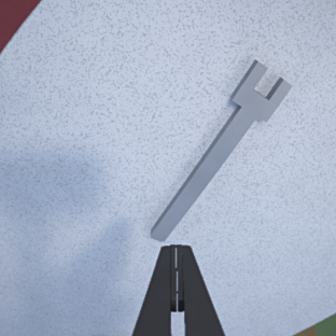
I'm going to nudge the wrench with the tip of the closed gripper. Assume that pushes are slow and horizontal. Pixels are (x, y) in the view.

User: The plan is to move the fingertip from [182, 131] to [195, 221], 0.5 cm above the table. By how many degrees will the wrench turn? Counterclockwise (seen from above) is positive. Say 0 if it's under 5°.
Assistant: 18
